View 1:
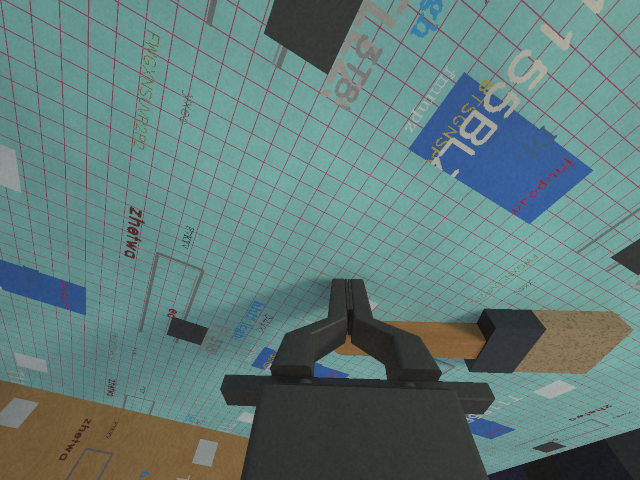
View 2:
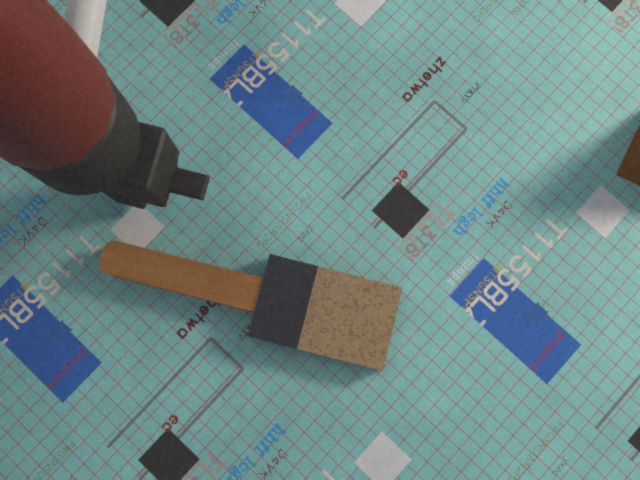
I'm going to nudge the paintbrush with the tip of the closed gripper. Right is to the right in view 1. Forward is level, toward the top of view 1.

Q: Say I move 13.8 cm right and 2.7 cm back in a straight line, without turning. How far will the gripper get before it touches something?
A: About 7.3 cm
